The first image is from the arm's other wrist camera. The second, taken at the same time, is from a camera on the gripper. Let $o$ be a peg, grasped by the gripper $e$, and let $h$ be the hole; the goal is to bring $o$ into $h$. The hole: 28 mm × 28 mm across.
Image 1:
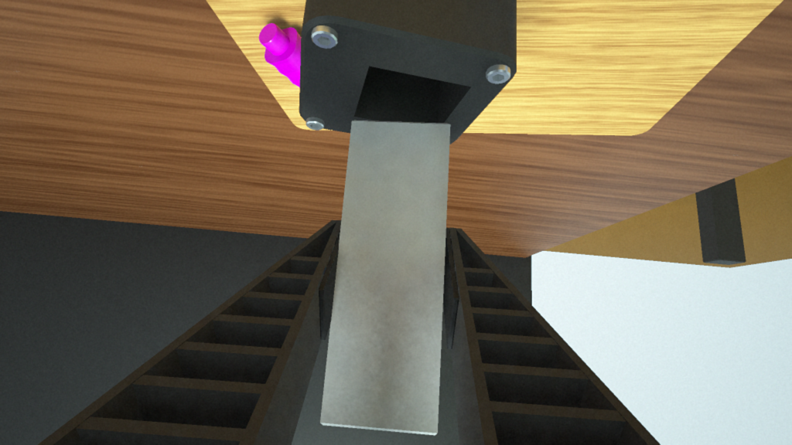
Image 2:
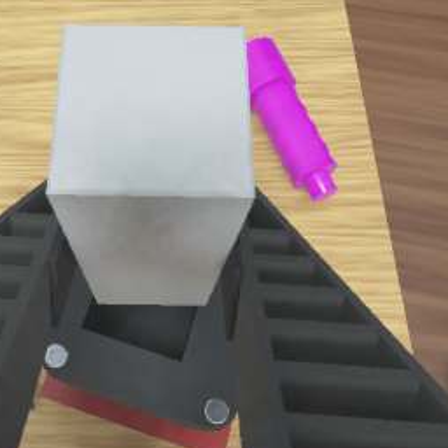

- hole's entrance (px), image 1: x=407, y=102
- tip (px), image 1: x=403, y=142
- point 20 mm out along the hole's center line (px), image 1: x=403, y=166
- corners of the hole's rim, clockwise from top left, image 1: x=369, y=66, x=471, y=86, x=437, y=131, x=353, y=116
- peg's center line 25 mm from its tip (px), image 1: x=397, y=219
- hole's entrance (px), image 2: x=147, y=294
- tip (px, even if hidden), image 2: x=152, y=252
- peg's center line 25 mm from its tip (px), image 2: x=152, y=223
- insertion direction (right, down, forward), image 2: [0.00, 0.40, 0.92]
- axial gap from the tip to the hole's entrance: 8.2 mm
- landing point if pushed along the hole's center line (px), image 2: x=152, y=260
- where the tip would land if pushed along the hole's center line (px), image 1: x=404, y=118
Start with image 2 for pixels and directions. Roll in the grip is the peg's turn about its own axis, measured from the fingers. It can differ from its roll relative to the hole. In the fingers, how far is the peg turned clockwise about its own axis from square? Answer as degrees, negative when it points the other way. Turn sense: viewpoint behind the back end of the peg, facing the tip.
-3
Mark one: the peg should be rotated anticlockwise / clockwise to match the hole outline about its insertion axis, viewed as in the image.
clockwise
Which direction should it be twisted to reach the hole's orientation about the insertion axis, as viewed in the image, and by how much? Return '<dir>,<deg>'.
clockwise,17
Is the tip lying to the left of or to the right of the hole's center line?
right
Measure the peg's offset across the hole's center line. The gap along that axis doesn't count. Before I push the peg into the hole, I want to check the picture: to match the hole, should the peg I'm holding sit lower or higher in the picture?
lower
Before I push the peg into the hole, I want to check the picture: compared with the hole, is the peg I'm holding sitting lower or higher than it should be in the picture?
higher
